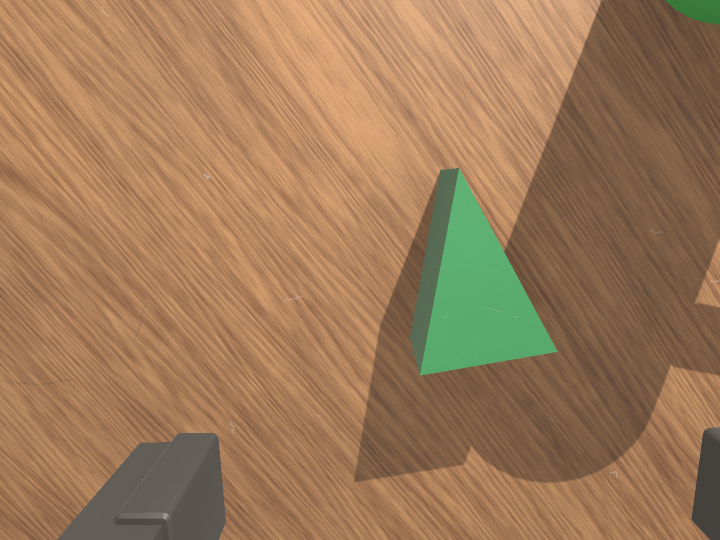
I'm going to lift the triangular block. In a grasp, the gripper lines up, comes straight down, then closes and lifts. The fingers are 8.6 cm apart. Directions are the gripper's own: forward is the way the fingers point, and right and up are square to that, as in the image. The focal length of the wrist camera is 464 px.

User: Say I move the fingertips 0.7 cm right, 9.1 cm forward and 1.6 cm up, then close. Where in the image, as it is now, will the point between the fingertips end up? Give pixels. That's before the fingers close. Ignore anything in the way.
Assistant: [429, 282]

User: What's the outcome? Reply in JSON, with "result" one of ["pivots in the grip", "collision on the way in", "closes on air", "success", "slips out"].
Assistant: {"result": "success"}
